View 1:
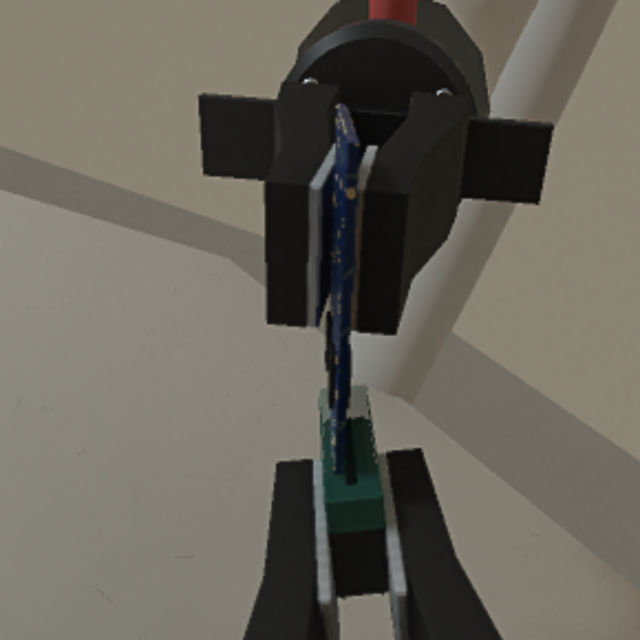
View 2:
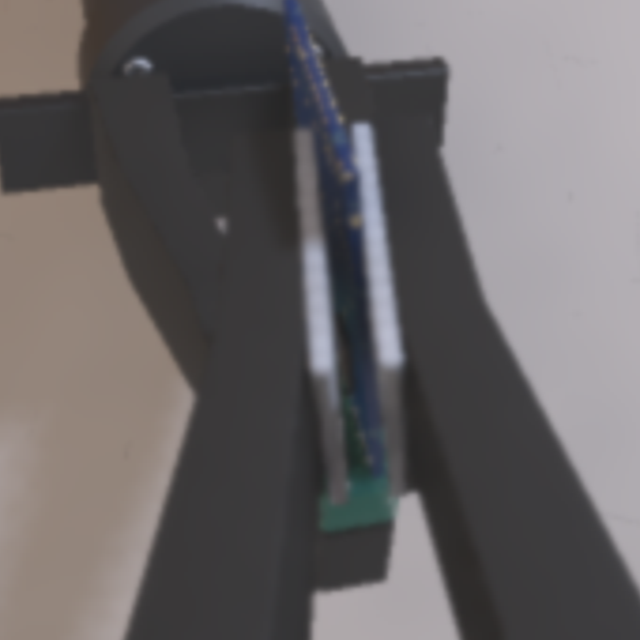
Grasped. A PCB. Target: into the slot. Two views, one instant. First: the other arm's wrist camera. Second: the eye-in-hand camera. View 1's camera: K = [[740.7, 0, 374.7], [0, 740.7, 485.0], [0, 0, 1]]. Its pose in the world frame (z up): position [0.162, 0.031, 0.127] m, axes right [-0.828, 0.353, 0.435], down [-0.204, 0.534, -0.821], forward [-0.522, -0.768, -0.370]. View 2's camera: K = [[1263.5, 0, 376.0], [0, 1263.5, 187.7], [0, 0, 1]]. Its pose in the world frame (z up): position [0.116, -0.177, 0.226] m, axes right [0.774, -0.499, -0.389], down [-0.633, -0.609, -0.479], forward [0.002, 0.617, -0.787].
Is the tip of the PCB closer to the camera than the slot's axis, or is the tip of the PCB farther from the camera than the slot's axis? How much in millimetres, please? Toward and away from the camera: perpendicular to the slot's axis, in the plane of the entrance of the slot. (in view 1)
2.6 mm farther

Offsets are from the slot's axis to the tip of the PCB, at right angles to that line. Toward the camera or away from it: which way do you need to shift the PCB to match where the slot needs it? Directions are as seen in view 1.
Toward

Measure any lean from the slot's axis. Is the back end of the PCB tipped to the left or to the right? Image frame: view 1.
right

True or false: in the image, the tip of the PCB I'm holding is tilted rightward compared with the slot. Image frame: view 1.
False

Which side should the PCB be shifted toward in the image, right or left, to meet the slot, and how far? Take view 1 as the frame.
Right, 2.3 mm

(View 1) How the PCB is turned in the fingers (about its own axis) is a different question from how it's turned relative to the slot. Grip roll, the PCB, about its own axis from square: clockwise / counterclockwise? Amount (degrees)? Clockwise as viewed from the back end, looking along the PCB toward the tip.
9.2° counterclockwise
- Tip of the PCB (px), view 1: (334, 428)
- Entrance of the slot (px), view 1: (347, 435)
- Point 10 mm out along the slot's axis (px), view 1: (342, 388)
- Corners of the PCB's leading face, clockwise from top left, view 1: (327, 389), (334, 389), (343, 474), (334, 474)
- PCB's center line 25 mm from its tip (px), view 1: (339, 303)
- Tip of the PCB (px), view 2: (350, 383)
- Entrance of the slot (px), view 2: (330, 373)
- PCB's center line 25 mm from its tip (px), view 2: (337, 259)
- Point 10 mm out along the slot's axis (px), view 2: (333, 324)
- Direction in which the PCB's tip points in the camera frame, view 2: [0.05, 0.72, 0.70]
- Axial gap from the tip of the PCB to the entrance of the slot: 0.3 mm
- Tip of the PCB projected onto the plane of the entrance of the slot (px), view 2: (350, 385)
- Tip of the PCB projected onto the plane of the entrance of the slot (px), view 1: (334, 429)

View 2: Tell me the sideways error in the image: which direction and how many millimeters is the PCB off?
Right, 2.9 mm
